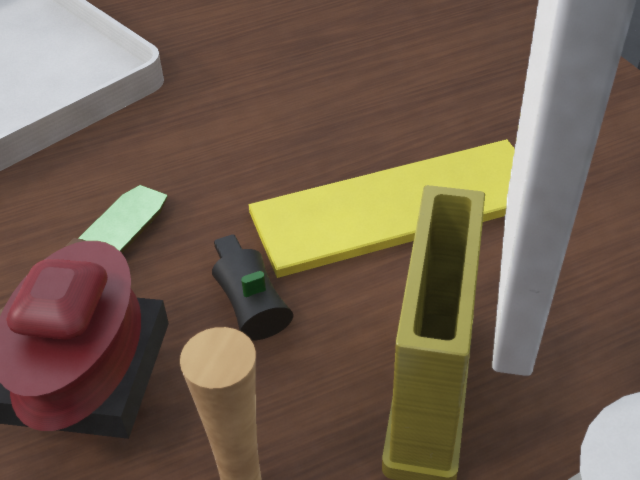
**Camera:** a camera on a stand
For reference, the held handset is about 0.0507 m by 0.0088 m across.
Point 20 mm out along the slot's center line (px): (450, 206)
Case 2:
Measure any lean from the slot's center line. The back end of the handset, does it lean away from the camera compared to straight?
No
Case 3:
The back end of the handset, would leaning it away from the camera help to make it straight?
Yes
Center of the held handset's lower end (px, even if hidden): (518, 278)
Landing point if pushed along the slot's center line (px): (511, 312)
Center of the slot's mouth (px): (444, 261)
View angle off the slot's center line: 43°
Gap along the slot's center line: 12.6 mm
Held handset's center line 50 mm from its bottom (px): (547, 141)
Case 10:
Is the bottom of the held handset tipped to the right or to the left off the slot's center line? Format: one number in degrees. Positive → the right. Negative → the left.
+1
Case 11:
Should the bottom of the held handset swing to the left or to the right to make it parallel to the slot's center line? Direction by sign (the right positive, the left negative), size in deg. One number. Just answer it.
-1
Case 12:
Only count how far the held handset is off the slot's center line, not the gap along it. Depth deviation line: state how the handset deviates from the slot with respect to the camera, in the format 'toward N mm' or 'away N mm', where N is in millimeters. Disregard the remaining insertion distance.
toward 13.9 mm
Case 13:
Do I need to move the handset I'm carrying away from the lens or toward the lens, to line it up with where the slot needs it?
I need to move it away from the lens.
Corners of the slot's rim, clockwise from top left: (434, 193), (472, 197), (455, 341), (411, 335)
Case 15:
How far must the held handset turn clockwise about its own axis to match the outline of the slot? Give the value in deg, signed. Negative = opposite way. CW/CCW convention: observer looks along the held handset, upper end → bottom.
0
